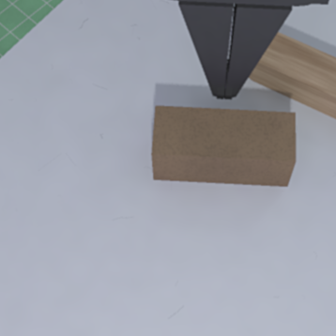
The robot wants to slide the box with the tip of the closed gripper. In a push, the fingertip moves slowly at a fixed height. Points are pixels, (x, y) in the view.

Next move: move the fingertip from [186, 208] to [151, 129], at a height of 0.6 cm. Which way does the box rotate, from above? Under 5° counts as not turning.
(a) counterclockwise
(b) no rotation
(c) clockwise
c
